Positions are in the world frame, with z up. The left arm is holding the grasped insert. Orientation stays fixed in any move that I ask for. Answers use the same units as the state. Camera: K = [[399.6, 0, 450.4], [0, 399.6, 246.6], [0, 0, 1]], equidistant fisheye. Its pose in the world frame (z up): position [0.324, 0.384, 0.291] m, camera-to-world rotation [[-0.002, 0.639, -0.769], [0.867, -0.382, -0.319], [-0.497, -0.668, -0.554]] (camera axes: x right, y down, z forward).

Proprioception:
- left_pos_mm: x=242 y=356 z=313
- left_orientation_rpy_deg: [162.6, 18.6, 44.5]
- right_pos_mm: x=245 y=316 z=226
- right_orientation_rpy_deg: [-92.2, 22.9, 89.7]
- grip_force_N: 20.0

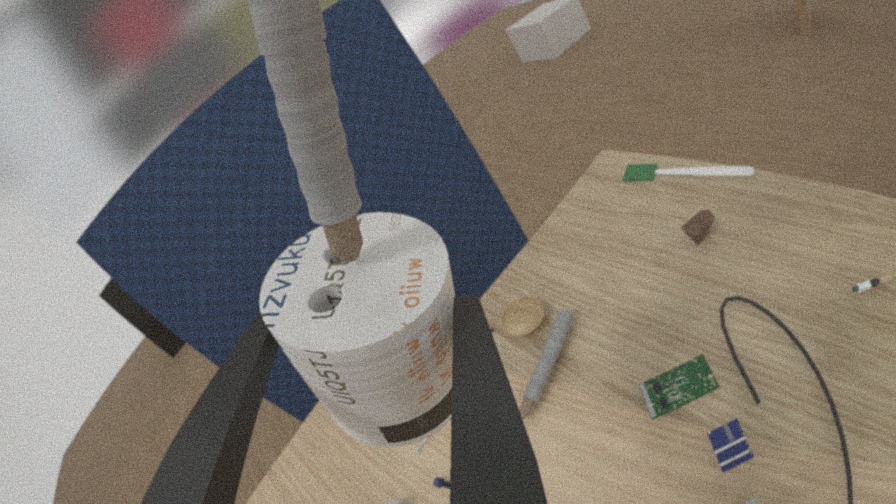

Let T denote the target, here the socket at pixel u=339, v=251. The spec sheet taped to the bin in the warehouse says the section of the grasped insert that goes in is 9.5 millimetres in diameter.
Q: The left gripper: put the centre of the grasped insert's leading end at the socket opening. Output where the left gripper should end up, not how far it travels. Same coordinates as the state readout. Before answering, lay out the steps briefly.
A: Now at x=242 y=356 z=313
Move by x=-6 y=-6 z=0
x: 242 - 6 = 236
y: 356 - 6 = 350
z: 313 + 0 = 313
Final answer: x=236 y=350 z=313
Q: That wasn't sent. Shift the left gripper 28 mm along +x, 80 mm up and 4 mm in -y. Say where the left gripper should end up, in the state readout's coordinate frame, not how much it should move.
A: x=270 y=352 z=393
